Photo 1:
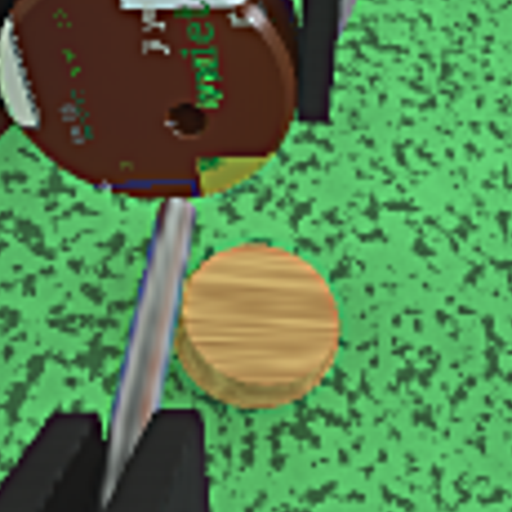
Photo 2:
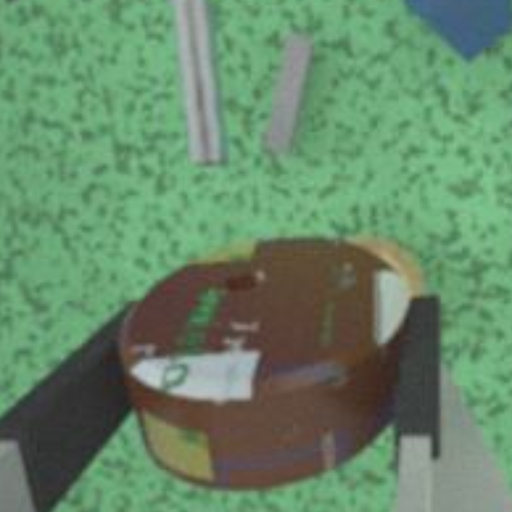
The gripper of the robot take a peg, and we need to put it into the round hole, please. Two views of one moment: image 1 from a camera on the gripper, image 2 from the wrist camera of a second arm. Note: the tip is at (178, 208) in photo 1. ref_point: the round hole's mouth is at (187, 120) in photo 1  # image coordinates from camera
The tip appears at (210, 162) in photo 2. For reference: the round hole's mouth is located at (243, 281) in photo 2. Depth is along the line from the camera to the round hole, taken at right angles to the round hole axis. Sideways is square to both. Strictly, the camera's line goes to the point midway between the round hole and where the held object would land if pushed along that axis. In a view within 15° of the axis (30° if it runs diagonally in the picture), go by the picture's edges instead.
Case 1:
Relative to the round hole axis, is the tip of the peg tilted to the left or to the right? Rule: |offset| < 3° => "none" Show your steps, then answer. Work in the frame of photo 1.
Tip at (178, 208)
30 mm back along its center line: (137, 404)
If it were straight, that would be at (145, 400)
The difference has a component of 7.0 px to the left
At about 9.54 px/mm, that's 7.0 / 9.54 = 0.7 mm
Its back end leans asin(0.7 / 30) = 1° that way, so its tip points to the right
=> none

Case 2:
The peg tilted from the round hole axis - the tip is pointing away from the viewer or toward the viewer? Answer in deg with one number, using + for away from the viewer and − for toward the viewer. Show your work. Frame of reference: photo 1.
Tip at (178, 208)
30 mm back along its center line: (137, 404)
If it were straight, that would be at (145, 400)
The difference has a component of 4.3 px away from the viewer
At about 5.65 px/mm, that's 4.3 / 5.65 = 0.8 mm
Its back end leans asin(0.8 / 30) = 2° that way, so its tip points toward the viewer
=> -2

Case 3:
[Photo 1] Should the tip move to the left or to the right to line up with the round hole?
Left

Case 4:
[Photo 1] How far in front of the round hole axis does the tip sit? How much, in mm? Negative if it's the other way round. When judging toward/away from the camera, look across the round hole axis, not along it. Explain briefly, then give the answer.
Photo 1: tip at (178, 208), round hole at (187, 120)
Photo 2: tip at (210, 162), round hole at (243, 281)
Let g be the gap along the axis, d the offset away from photo 1's camera, and s the offset to the right in photo 1
s ≈ 0.9 mm
In photo 1 it looks 11.3 mm out along the axis: 0.62 g + 0.79 d = 11.3
In photo 2 it looks 17.8 mm out along the axis: 0.87 g + 0.41 d + 0.25 s = 17.8
Solving: g = 21.4 mm, d = -2.5 mm
=> 2.5

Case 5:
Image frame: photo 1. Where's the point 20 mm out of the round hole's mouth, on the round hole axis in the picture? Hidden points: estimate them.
(170, 214)

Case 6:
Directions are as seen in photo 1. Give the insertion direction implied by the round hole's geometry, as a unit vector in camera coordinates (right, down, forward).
[-0.02, -0.67, 0.74]

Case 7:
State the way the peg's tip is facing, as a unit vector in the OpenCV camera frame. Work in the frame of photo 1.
[0.01, -0.68, 0.73]

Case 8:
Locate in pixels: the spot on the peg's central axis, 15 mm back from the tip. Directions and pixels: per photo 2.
(198, 59)

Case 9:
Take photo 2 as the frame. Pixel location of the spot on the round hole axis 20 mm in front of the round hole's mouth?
(226, 165)

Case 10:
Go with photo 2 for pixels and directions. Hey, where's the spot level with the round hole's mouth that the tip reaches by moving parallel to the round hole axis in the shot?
(230, 288)

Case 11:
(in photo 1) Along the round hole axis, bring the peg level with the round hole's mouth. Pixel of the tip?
(196, 109)
